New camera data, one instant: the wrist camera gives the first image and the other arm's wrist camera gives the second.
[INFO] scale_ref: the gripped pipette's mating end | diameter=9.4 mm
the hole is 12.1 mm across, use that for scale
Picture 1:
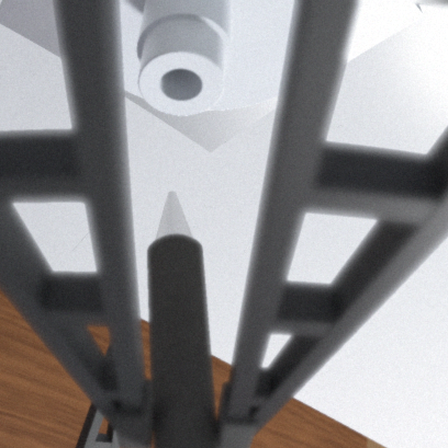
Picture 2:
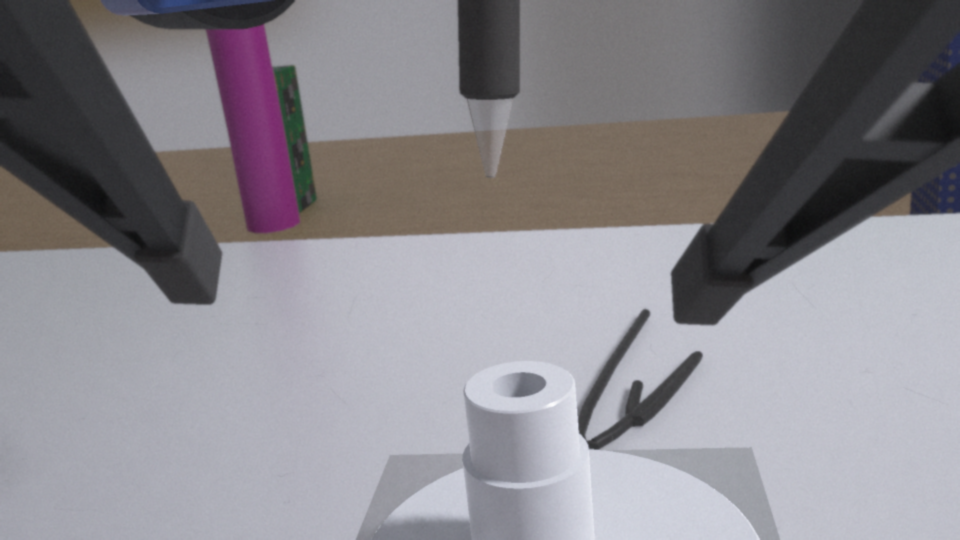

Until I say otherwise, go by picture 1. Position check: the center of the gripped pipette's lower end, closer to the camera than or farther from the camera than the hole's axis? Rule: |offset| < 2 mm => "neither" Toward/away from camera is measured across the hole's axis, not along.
Closer
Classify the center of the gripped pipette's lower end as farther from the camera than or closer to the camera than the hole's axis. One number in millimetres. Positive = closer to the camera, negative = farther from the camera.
+3.6
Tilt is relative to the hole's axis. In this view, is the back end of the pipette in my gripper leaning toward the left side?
No
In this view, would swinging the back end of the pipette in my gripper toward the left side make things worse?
No
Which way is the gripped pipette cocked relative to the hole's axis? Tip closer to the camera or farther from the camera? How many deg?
0°
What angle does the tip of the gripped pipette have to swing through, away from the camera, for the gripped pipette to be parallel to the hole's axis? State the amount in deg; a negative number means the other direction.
0
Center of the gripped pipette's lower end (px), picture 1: x=171, y=193
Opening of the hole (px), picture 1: x=181, y=85
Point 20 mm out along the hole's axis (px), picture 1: x=177, y=130
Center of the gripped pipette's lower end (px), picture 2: x=490, y=176
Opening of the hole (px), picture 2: x=518, y=384
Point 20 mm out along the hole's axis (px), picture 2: x=510, y=299
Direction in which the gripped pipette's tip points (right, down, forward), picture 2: [0.01, 0.96, 0.29]
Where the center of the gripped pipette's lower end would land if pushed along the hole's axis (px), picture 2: x=510, y=378
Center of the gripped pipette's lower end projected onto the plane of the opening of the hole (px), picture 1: x=182, y=75
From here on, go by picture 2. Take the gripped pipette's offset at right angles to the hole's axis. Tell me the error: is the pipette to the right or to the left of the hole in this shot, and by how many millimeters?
To the left, 1.8 millimeters
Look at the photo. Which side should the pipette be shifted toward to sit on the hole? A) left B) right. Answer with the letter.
B
